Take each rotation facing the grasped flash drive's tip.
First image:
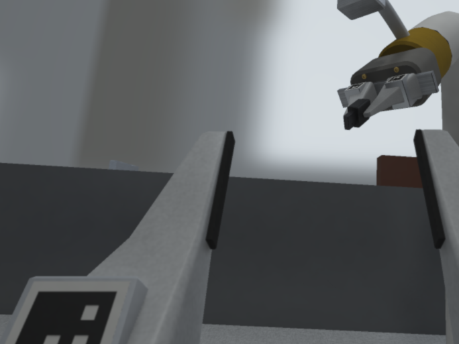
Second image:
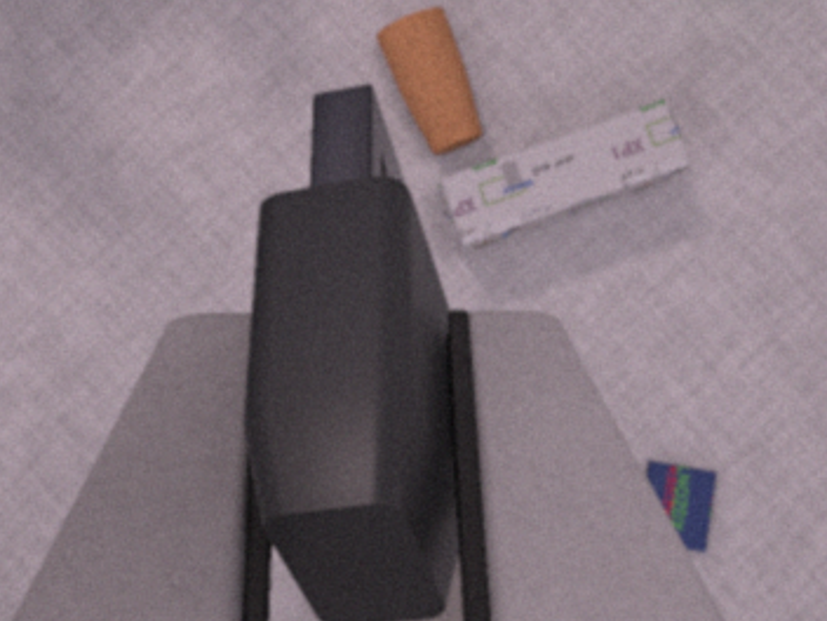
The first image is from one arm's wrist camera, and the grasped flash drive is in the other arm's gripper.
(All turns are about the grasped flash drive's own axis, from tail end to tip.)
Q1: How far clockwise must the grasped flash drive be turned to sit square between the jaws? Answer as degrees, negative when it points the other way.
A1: -14
